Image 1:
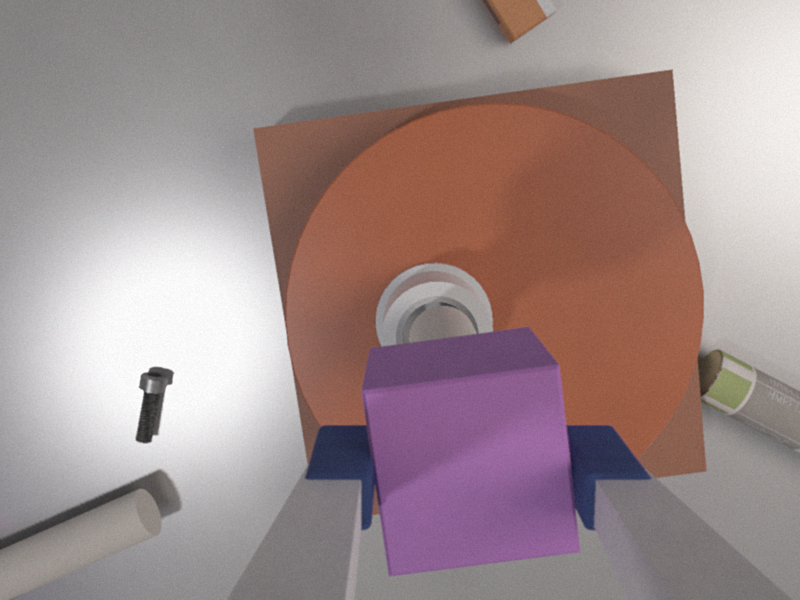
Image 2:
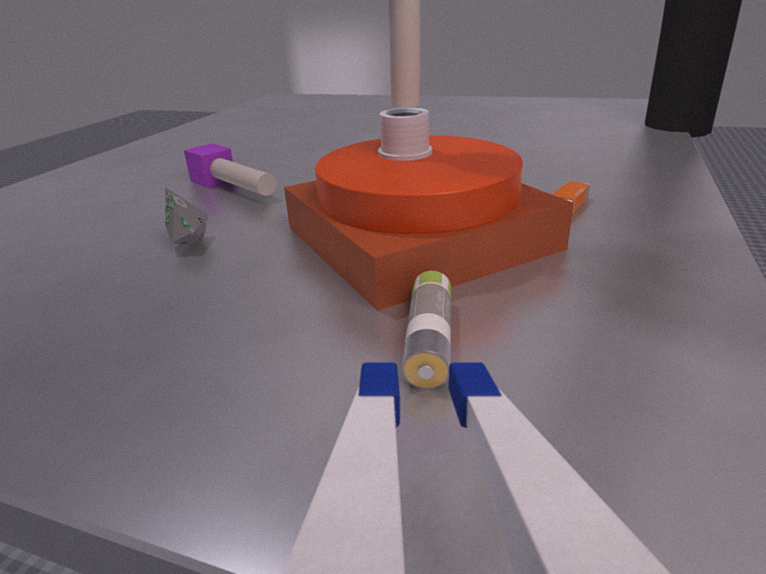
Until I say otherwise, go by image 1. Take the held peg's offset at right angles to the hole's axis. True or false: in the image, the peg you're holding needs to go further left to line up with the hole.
True

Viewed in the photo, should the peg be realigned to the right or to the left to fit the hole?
Left

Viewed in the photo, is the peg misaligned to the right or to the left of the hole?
Right
